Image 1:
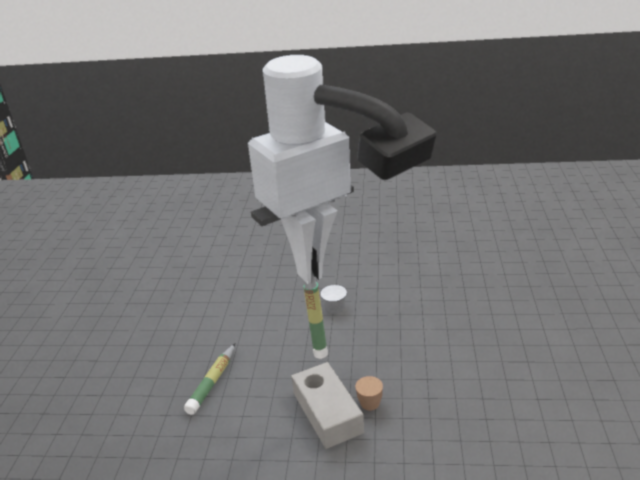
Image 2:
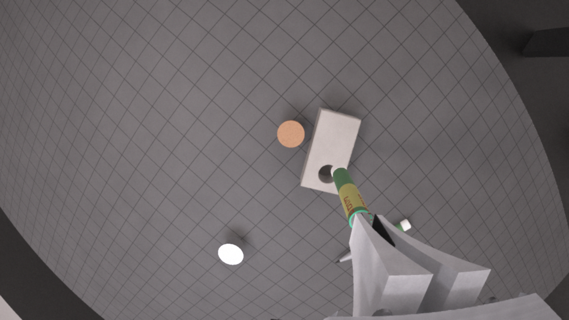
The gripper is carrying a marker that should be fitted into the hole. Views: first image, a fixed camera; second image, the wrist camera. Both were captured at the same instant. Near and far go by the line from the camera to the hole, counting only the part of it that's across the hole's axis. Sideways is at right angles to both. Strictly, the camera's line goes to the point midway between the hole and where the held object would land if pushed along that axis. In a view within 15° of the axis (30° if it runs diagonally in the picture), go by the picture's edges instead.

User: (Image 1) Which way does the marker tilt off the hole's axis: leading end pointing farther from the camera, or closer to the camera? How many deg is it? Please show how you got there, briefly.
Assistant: If it were straight, the marker would be seen about 48° from end-on
It's seen about 49° from end-on
Its tail end leans 49 - 48 = 1° farther from the camera, so its leading end points closer to the camera
Answer: Closer, 1°
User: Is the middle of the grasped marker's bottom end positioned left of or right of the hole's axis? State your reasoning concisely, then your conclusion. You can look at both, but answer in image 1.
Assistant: Leading end at (320, 354), hole at (314, 381)
Gap along the axis ≈ 49.8 mm
Pushed straight in, it lands at (324, 393)
Its miss has a component of 9.5 px right
Scale that way ≈ 1.02 px/mm
Offset = 9.5 / 1.02 = 9.3 mm
Answer: Right
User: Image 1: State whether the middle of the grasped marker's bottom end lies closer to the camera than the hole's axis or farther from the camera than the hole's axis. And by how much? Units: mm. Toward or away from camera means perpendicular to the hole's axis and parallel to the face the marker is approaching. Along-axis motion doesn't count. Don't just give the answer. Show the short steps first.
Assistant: Image 1: leading end at (320, 354), hole at (314, 381)
Image 2: leading end at (338, 170), hole at (328, 174)
Let g be the gap along the axis, d the offset away from image 1's camera, and s the offset to the right in image 1
s ≈ 9.3 mm
In image 1 it looks 23.1 mm out along the axis: 0.72 g + 0.7 d - 0.01 s = 23.1
In image 2 it looks 8.9 mm across the axis (right is positive): -0.81 d - 0.59 s = 8.9
Solving: g = 49.5 mm, d = -17.8 mm
Answer: Closer, 17.8 mm
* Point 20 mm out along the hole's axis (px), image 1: (312, 366)
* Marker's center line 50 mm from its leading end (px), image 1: (314, 311)
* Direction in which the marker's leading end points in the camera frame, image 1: [0.11, 0.85, 0.51]
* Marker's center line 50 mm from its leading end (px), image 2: (350, 197)
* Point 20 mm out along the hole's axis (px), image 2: (330, 181)
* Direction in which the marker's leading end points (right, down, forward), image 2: [0.03, -0.31, 0.95]
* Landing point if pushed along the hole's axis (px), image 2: (331, 154)
